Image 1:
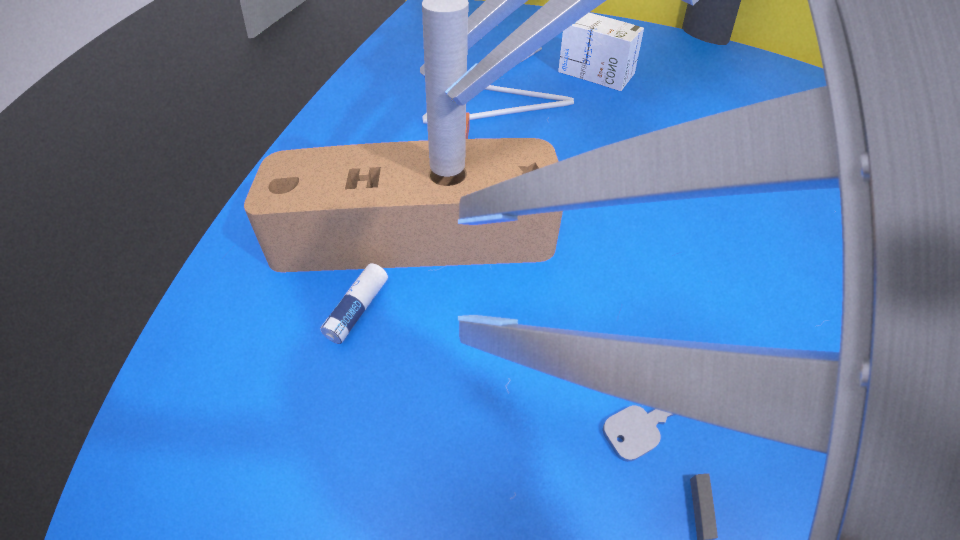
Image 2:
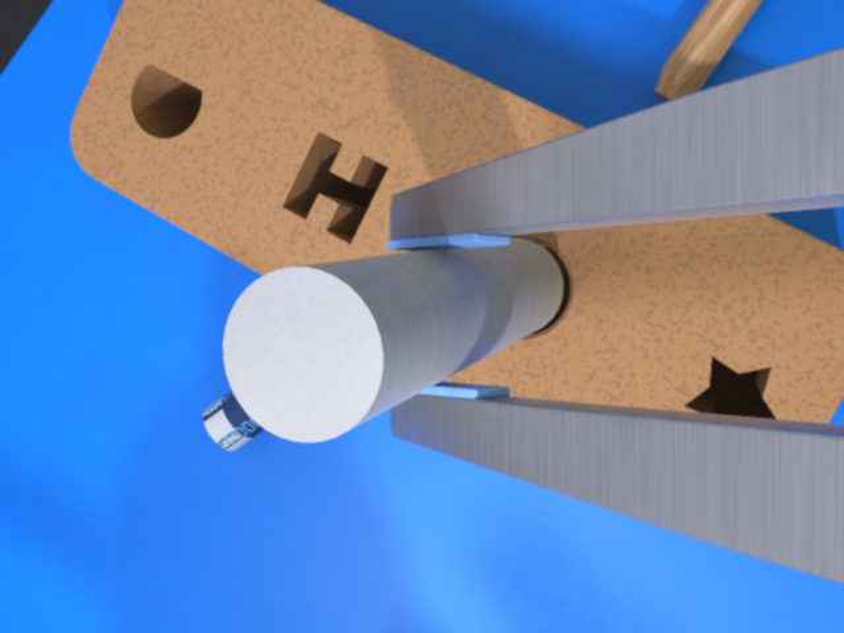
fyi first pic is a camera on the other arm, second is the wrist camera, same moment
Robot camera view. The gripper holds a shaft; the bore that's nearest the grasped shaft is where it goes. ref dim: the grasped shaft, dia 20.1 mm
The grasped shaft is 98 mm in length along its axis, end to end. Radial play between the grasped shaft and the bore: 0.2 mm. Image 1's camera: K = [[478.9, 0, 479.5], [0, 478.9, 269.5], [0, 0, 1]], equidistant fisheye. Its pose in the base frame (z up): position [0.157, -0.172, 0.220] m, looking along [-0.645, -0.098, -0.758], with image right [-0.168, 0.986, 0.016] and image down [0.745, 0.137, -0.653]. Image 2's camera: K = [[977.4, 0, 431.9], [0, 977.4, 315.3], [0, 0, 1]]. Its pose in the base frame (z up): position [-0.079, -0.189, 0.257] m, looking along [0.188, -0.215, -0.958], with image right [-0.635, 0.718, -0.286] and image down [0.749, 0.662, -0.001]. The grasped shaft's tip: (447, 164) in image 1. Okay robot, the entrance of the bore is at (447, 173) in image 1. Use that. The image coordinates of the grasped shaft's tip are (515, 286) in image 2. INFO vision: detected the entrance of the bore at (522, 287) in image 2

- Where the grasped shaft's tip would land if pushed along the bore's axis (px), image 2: (522, 287)
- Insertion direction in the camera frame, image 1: [-0.02, 0.65, 0.76]
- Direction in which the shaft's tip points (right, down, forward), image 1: [-0.03, 0.56, 0.83]
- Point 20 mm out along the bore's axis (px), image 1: (446, 145)
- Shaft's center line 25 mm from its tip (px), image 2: (482, 297)
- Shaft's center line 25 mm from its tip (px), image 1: (446, 129)
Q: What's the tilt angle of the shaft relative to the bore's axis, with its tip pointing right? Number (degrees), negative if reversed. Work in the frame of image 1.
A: -0.6
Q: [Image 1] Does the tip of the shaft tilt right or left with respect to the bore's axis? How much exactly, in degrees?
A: 0.6° left
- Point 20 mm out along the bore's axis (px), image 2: (502, 284)
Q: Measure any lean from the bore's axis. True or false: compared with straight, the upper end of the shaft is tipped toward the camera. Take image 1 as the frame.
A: True
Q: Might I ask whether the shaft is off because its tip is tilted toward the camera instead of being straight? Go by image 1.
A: No
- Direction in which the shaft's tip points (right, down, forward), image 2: [0.33, -0.11, 0.94]
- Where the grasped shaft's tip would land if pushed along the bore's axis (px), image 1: (447, 173)
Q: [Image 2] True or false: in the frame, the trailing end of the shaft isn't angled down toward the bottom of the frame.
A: False
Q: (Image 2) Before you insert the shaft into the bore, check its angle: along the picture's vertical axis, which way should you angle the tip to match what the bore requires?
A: Down
